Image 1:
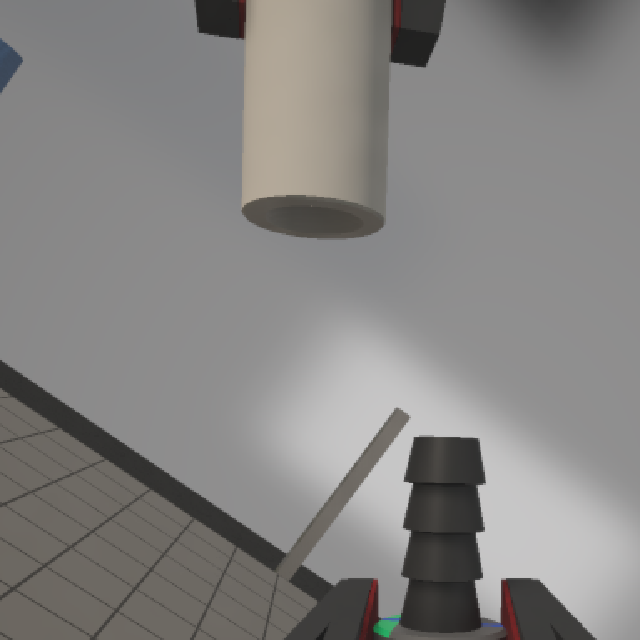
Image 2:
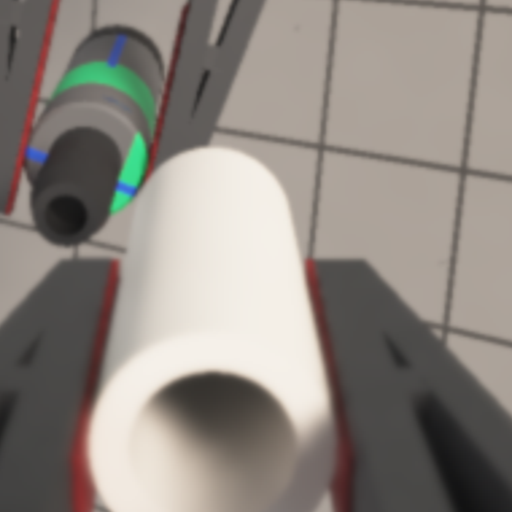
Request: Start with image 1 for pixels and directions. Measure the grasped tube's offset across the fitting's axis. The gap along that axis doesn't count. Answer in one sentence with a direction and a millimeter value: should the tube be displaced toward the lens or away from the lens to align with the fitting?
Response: It should be displaced 9.0 mm away from the lens.
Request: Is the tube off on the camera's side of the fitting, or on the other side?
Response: the camera's side
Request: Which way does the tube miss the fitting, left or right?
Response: left
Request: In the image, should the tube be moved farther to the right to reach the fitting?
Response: Yes
